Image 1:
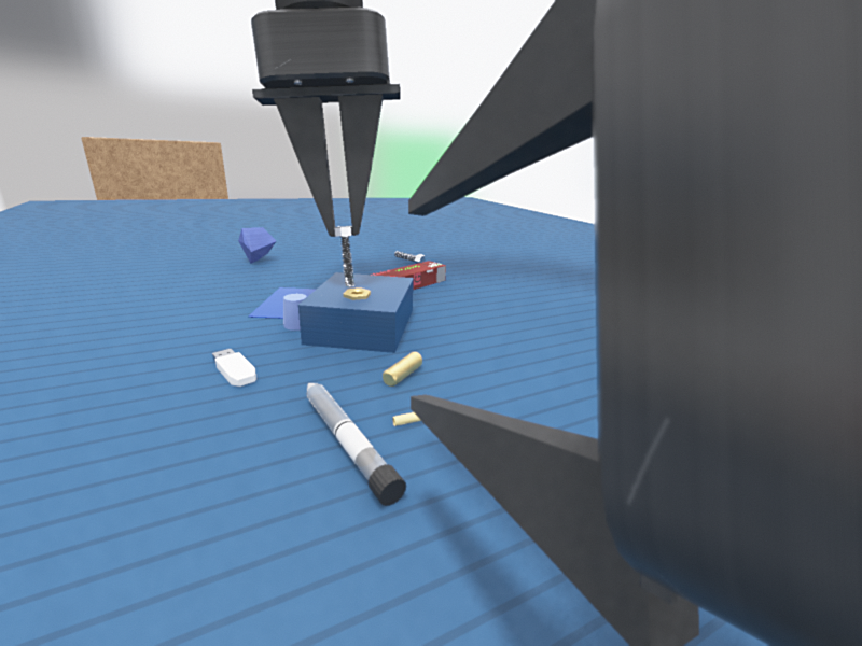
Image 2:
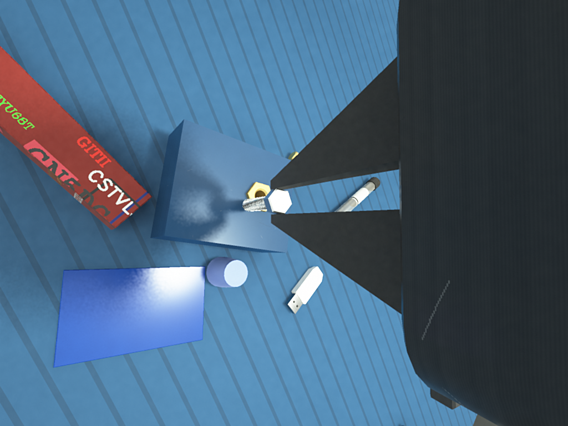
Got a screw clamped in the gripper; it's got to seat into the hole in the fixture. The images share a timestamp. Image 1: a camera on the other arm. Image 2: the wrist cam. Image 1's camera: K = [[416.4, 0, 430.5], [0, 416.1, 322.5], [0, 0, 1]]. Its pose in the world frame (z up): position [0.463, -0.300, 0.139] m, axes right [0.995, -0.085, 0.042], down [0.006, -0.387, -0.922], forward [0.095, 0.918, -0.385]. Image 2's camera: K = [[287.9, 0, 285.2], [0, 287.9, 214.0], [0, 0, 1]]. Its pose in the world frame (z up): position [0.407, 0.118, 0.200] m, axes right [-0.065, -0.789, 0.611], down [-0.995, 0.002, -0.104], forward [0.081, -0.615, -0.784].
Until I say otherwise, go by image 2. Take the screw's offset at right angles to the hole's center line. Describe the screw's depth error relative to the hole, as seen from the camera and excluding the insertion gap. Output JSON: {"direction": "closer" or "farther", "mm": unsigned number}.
{"direction": "closer", "mm": 13}

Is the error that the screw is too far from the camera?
No

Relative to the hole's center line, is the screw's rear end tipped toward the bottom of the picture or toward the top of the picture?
Down

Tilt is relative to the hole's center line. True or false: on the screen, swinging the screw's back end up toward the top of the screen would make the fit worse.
False

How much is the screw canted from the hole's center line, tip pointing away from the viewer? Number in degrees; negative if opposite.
+10
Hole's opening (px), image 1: (356, 291)
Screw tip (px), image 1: (350, 286)
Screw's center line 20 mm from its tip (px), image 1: (347, 260)
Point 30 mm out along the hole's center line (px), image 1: (355, 253)
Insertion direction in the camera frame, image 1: [-0.04, 0.92, 0.38]
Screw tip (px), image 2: (247, 205)
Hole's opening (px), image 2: (261, 196)
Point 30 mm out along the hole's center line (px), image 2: (288, 189)
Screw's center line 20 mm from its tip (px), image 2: (260, 203)
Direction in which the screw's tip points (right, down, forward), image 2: [-0.49, 0.02, 0.87]
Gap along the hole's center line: 1 mm
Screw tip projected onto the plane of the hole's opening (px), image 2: (247, 205)
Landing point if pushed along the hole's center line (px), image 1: (350, 287)
